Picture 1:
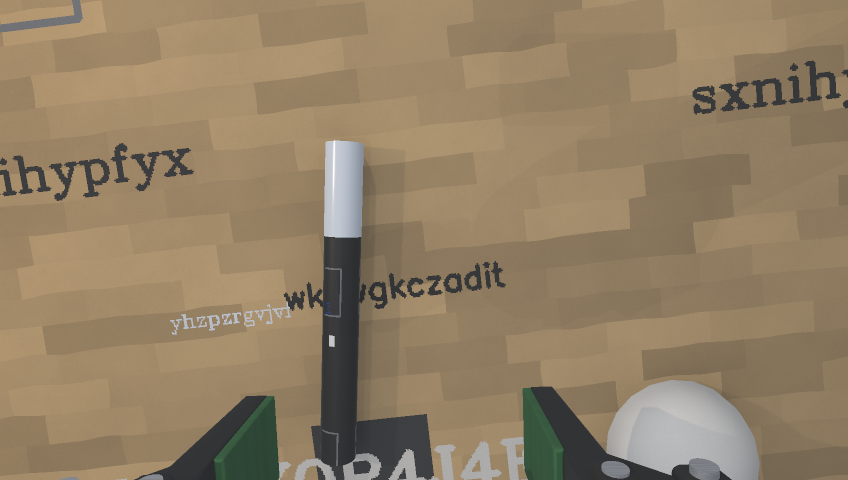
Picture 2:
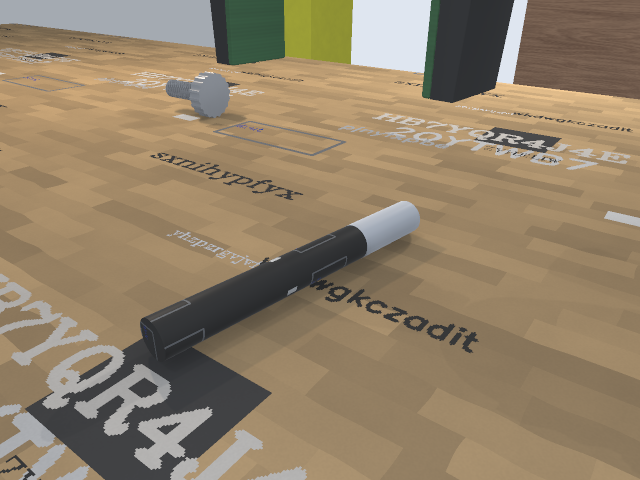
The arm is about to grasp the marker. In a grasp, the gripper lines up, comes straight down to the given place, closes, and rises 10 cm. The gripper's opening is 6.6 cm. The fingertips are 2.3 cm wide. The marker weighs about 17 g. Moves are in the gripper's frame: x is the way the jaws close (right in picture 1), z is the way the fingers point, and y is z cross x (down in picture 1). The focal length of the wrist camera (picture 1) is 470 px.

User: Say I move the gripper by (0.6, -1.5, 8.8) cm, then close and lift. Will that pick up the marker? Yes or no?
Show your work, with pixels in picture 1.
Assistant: Open fingertips: (351, 307) and (496, 302)
Their height above the table: 0.3 cm
Way in: a finger hits the marker at (338, 289).
Answer: No
